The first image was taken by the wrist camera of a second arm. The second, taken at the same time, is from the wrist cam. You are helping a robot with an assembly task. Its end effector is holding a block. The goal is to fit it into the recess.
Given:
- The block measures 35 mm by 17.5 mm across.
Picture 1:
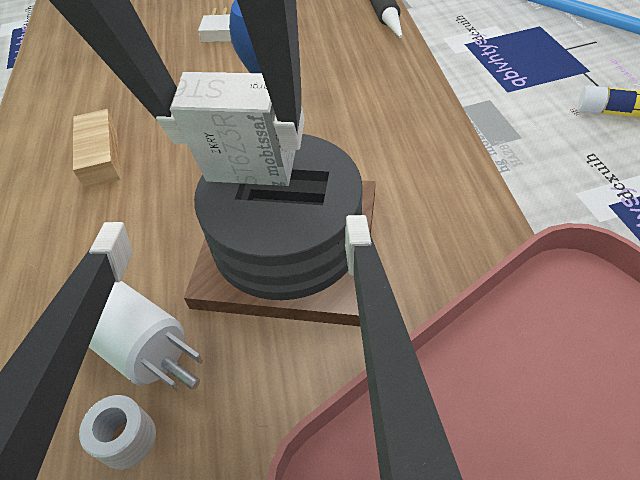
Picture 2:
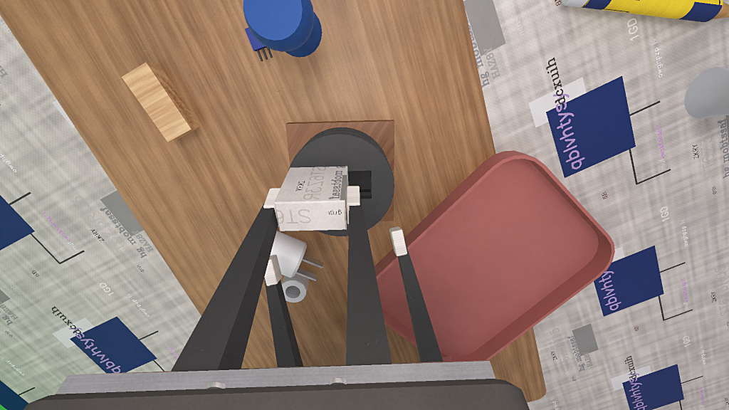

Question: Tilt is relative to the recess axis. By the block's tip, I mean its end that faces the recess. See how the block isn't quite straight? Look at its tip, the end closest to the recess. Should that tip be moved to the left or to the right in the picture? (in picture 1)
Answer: Left
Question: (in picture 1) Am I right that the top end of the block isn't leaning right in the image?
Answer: Yes
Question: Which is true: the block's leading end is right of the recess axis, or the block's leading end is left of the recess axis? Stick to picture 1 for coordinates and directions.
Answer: Left
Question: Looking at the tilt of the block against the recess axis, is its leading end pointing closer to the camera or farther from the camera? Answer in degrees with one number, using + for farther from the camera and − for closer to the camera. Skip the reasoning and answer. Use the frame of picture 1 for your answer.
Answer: 9
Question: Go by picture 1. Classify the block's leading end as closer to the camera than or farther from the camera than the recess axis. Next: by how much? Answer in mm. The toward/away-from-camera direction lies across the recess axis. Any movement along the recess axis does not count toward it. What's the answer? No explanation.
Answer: Farther, 10.0 mm
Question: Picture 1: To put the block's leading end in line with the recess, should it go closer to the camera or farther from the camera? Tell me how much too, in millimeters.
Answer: Closer, 10.0 mm
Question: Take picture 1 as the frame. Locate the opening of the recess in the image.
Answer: [282, 185]
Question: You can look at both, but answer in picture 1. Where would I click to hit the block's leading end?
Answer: [251, 167]
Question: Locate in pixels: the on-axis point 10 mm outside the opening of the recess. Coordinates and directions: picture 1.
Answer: [279, 167]
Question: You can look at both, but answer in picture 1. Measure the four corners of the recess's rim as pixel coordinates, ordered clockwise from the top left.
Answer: [245, 166], [329, 171], [323, 205], [234, 199]
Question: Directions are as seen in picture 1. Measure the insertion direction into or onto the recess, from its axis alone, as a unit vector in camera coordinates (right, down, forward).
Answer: [0.07, 0.60, 0.80]
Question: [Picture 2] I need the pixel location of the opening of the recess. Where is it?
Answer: [343, 185]
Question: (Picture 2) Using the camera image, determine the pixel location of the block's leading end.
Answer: [320, 179]
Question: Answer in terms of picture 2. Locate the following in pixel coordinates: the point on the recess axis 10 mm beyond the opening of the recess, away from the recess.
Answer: [342, 190]
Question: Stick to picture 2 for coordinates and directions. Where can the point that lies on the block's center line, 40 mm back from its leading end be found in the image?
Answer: [312, 213]
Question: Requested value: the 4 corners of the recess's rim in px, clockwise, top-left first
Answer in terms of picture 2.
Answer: [313, 172], [371, 170], [371, 198], [315, 200]
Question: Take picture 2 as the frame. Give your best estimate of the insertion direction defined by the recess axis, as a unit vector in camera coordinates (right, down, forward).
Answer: [-0.02, -0.35, 0.94]
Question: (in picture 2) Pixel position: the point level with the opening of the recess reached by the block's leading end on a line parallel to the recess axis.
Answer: [320, 177]
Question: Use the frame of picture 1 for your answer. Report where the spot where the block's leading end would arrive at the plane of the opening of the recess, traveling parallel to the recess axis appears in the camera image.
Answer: [252, 173]
